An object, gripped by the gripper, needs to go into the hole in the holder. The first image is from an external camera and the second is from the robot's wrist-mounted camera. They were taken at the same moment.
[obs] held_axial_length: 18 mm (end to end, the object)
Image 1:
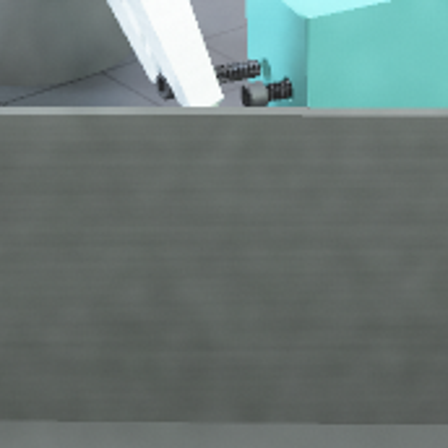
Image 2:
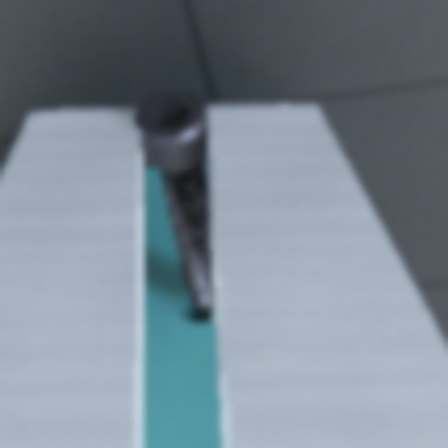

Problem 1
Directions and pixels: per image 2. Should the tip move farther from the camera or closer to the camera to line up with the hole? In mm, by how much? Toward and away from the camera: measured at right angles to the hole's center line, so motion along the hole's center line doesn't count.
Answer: 0.5 mm farther
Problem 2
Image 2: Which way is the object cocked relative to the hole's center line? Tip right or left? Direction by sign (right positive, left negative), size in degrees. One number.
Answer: 7
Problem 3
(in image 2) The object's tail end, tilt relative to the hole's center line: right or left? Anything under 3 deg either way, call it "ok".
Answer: Left
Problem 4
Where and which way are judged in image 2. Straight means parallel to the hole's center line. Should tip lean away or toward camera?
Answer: toward
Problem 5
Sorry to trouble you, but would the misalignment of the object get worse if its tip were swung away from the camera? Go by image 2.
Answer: Yes
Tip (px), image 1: [256, 68]
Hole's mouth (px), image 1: [266, 70]
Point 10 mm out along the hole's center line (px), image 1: [210, 82]
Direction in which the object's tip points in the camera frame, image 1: [0.85, -0.23, 0.48]
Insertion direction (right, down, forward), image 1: [0.91, -0.25, 0.34]
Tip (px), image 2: [210, 291]
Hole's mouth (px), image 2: [201, 301]
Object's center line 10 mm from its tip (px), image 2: [188, 196]
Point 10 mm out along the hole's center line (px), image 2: [199, 196]
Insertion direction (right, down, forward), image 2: [0.01, 0.79, 0.61]
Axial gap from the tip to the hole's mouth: 1.4 mm
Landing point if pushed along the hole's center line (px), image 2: [210, 306]
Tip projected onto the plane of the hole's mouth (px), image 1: [264, 66]
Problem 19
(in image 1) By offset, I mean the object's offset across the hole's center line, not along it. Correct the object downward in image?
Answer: Yes
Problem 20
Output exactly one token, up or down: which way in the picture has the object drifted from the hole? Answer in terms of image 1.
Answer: up
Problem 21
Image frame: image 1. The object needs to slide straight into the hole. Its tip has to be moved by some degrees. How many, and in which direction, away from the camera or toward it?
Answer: 9 degrees, toward the camera.
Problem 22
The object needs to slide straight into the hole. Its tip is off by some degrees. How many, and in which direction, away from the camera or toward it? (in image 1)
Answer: 9 degrees, away from the camera.
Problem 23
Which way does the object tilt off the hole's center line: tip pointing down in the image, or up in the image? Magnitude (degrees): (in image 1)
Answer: 2 deg down
